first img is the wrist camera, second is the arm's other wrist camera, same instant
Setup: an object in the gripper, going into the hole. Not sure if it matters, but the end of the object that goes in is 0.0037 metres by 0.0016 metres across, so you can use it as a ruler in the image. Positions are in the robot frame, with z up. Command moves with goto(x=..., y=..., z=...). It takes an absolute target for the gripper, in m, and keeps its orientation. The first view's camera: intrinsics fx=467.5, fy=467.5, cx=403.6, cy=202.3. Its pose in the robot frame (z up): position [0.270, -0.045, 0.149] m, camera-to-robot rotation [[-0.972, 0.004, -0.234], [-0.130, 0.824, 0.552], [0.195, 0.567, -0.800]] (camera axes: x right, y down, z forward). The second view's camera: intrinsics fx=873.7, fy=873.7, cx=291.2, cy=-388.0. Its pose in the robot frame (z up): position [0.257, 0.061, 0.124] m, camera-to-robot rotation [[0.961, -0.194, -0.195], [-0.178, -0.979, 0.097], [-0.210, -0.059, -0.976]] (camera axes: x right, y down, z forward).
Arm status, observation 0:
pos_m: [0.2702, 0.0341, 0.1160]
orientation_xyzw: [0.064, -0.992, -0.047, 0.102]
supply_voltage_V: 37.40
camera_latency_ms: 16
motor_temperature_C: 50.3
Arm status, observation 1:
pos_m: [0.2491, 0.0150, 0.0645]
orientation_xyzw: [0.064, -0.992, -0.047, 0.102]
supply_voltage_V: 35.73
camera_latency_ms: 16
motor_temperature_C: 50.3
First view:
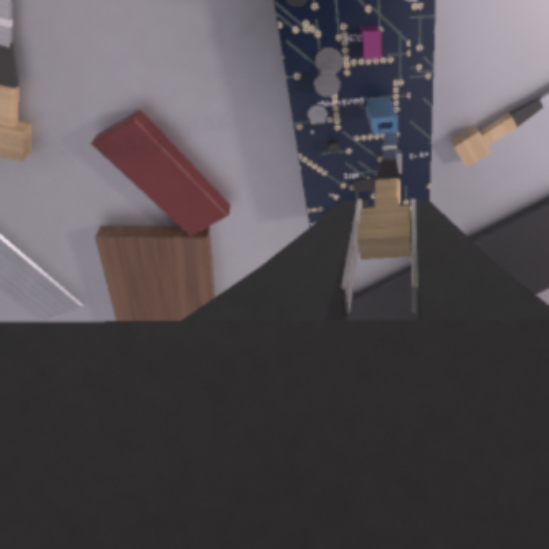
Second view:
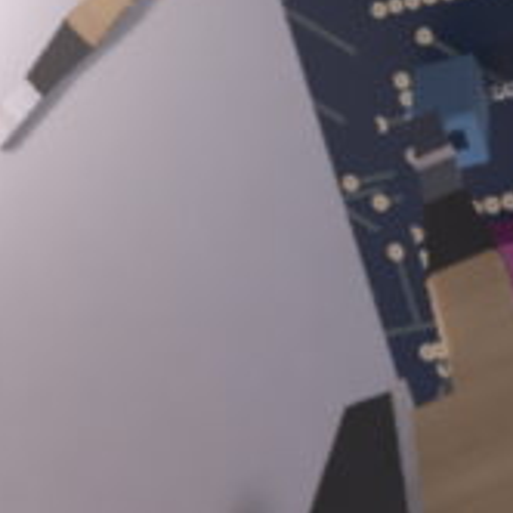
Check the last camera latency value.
16 ms
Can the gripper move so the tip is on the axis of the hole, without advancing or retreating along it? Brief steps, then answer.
Now at [0.2491, 0.0150, 0.0645]
Move by [0.0019, -0.0025, 0.0000]
x: 0.2491 + 0.0019 = 0.2510
y: 0.0150 - 0.0025 = 0.0125
z: 0.0645 + 0.0000 = 0.0645
Answer: goto(x=0.2510, y=0.0125, z=0.0645)
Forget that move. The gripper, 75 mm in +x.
goto(x=0.3241, y=0.0150, z=0.0645)
